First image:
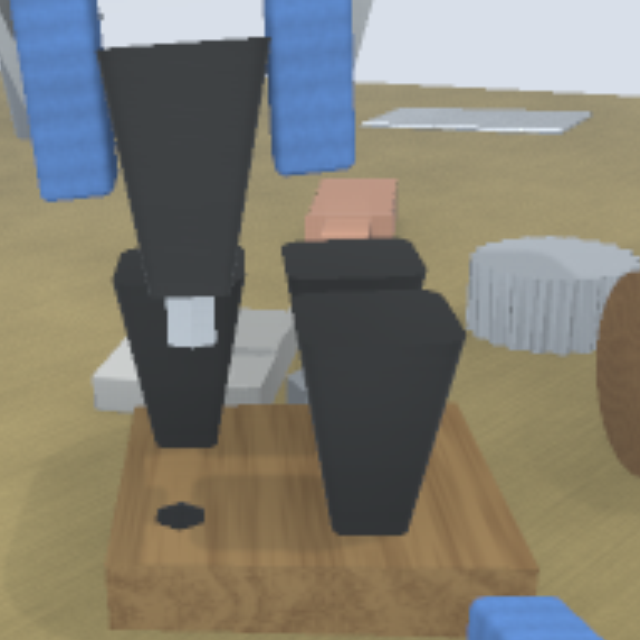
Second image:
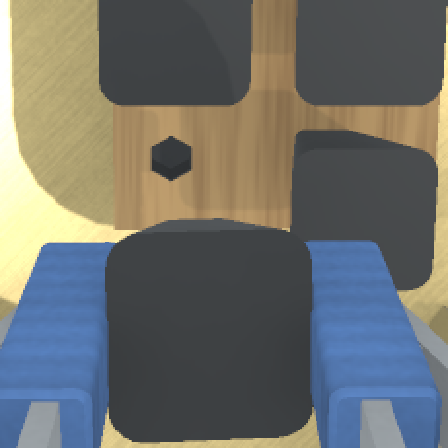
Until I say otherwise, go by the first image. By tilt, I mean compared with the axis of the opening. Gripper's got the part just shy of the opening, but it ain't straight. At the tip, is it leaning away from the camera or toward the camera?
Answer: Toward
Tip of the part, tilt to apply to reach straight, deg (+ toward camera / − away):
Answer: -9°
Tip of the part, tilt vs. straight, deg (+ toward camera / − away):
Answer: 9°
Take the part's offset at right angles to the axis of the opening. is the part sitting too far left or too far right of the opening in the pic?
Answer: too far right
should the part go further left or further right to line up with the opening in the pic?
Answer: further left
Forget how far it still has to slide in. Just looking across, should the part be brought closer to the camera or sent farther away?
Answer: farther away
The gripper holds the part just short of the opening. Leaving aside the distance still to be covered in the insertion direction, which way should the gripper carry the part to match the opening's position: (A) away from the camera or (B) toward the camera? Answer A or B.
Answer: A
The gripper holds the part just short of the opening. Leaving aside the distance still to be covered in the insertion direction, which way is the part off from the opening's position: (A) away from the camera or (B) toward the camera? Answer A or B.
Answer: B
